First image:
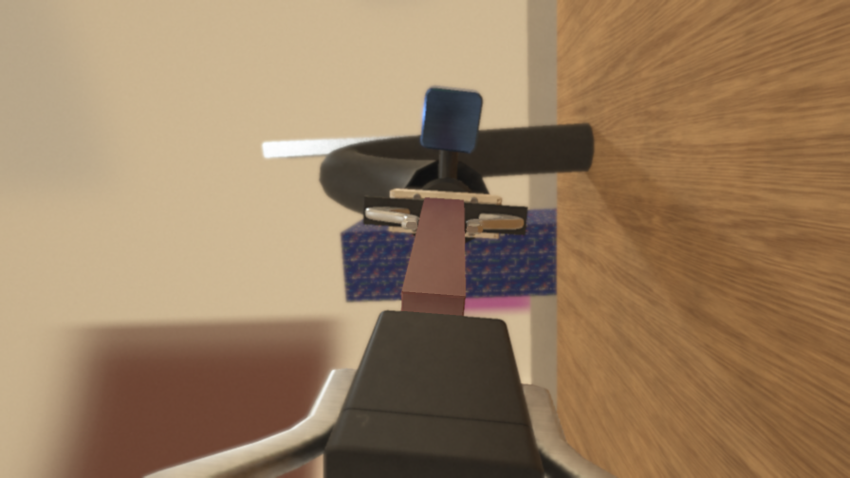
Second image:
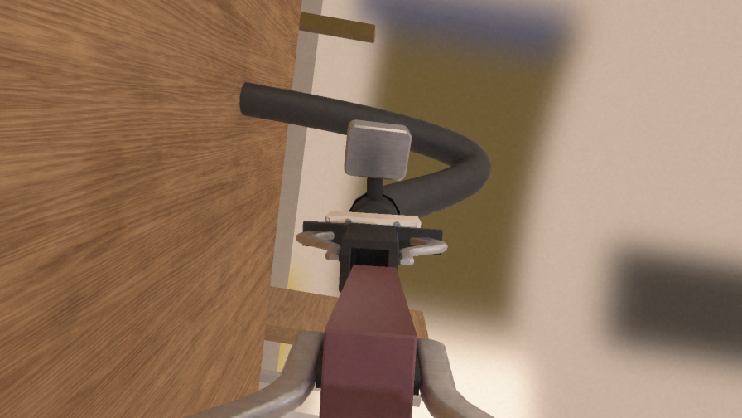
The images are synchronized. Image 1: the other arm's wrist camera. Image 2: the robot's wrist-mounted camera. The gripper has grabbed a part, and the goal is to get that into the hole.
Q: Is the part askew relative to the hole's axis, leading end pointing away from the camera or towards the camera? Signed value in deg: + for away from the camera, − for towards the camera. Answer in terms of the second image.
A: 8
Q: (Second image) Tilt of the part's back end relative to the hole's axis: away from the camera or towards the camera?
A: towards
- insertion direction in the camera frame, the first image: [-0.07, 0.27, -0.96]
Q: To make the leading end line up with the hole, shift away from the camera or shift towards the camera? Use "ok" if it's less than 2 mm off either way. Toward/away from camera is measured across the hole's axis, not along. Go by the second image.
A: ok
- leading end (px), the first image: (431, 322)
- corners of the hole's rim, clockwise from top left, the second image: (351, 248), (388, 250), (385, 286), (349, 284)
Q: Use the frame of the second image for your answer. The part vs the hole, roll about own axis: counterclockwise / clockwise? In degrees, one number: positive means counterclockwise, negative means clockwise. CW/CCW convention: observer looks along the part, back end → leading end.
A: 0
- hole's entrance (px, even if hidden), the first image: (438, 370)
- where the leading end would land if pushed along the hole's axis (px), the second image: (374, 269)
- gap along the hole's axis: 0.0281 m
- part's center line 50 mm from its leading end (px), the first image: (439, 254)
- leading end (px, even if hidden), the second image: (373, 287)
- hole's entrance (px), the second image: (368, 267)
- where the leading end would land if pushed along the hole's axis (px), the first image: (425, 371)
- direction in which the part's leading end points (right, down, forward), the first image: [-0.08, 0.40, -0.91]
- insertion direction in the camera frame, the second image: [0.03, -0.14, 0.99]
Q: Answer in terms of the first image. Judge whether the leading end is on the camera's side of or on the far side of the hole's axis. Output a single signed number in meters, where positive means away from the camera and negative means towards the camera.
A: 0.0008
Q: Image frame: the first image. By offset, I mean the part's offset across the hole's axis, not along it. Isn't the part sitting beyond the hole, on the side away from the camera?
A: Yes
